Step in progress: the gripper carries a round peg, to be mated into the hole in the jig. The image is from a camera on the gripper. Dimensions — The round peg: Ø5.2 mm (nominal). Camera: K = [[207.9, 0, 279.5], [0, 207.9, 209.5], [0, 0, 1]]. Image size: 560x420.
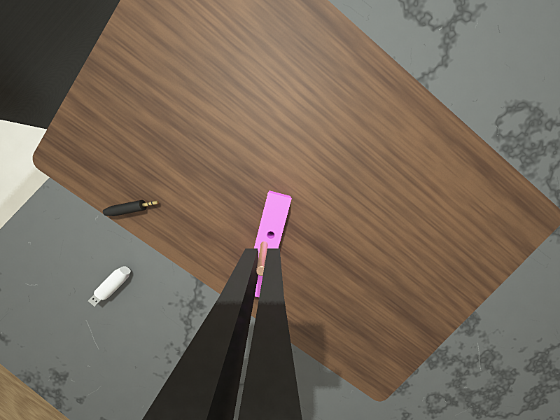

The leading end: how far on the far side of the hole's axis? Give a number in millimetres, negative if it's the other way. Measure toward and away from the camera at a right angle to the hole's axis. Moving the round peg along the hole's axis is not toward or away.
-1.1
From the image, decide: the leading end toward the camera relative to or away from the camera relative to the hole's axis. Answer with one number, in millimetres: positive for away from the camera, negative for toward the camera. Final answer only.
-1.1
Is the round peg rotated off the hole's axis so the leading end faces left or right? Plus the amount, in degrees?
2° left
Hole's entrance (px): [270, 235]
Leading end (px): [264, 244]
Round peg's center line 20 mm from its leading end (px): [263, 256]
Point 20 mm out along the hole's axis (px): [269, 242]
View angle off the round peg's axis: 20°
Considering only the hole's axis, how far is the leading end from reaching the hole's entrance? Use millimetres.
Can't tell exactly from this far: about 21 to 39 mm. A closer look would help.
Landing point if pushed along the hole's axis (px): [266, 233]
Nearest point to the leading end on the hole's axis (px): [268, 247]
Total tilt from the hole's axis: 3°
